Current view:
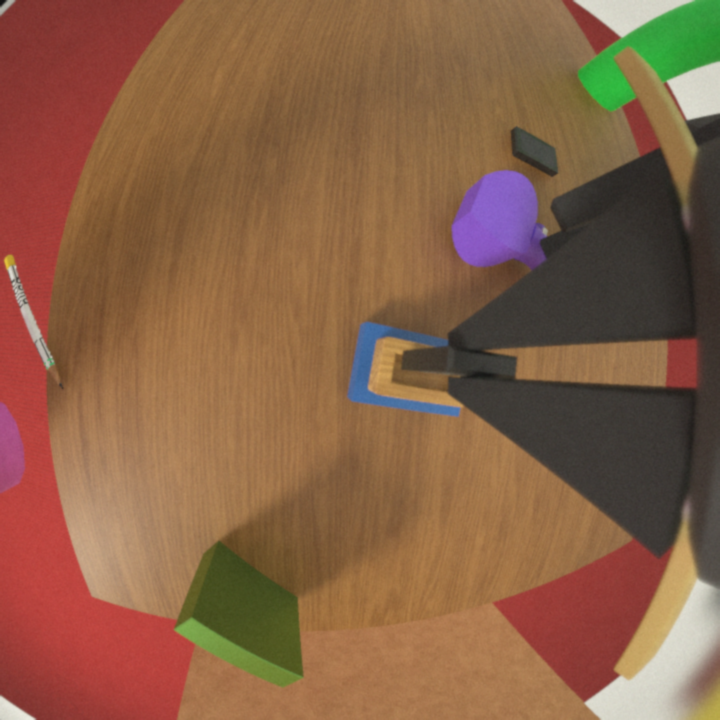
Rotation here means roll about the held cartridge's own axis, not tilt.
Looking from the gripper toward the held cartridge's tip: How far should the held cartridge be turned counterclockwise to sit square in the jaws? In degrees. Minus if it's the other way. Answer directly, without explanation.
6.4

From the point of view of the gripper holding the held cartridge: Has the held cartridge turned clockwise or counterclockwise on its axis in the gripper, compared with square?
clockwise

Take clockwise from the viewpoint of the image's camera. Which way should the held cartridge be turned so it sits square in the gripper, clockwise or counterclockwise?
counterclockwise

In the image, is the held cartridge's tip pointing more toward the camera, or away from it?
away
